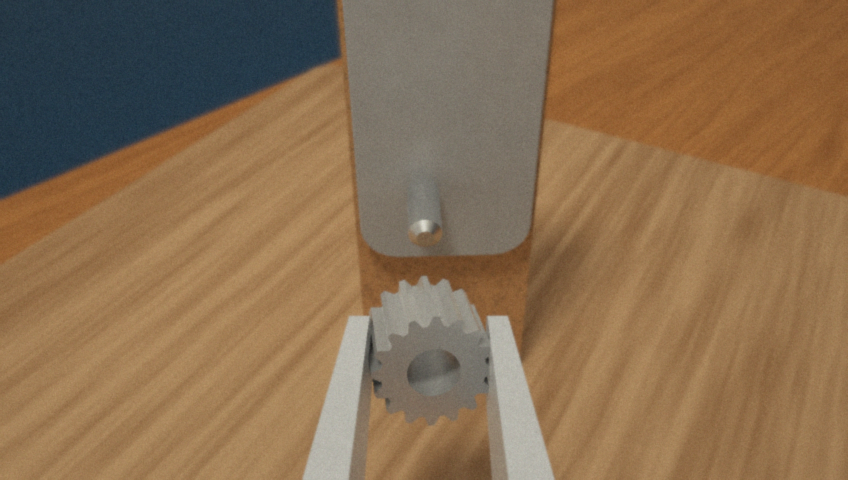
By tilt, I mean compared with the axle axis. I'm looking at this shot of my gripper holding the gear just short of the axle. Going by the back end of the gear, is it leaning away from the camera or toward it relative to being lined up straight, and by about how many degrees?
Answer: Toward the camera, 16.1°
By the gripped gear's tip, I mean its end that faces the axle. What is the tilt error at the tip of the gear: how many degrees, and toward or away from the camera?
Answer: 16.1° away from the camera
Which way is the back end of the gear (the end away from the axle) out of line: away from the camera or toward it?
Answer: Toward it
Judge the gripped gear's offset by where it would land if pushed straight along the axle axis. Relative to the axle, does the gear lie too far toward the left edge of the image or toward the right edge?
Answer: It lies too far toward the left edge.
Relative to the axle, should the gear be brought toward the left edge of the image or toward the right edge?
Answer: It should be brought toward the right edge.
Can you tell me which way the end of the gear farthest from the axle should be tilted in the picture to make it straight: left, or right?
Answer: Left
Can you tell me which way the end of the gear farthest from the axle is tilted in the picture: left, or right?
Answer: Right
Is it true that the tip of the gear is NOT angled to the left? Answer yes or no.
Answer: no
